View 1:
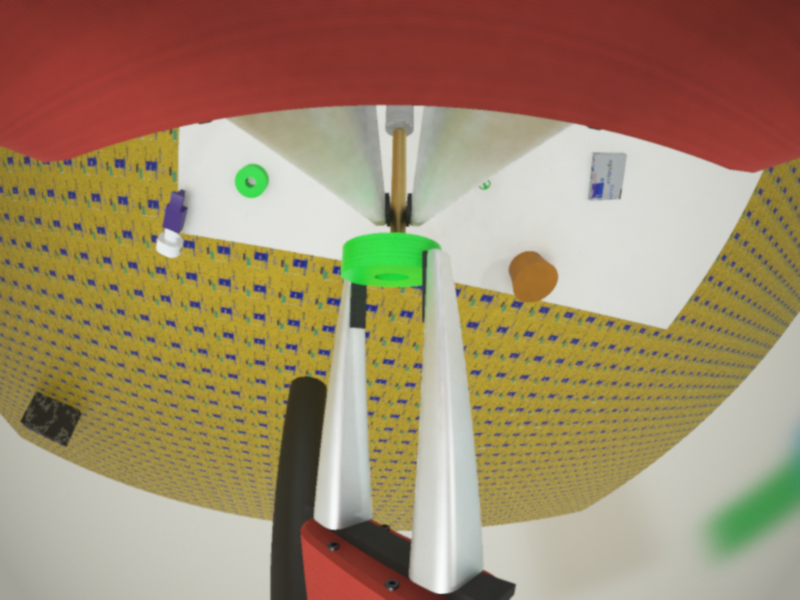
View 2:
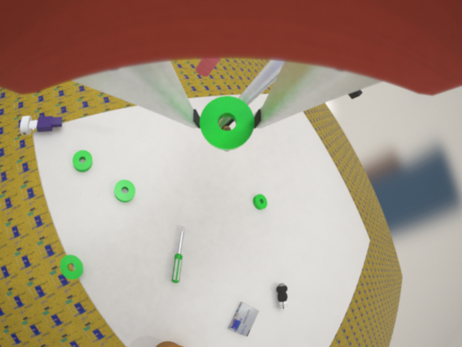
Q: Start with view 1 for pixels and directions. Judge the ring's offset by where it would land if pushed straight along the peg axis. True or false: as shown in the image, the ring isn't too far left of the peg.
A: False
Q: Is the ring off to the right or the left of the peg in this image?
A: The left
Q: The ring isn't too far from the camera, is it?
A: No, it isn't.
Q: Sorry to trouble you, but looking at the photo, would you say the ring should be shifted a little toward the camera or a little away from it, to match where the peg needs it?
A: away
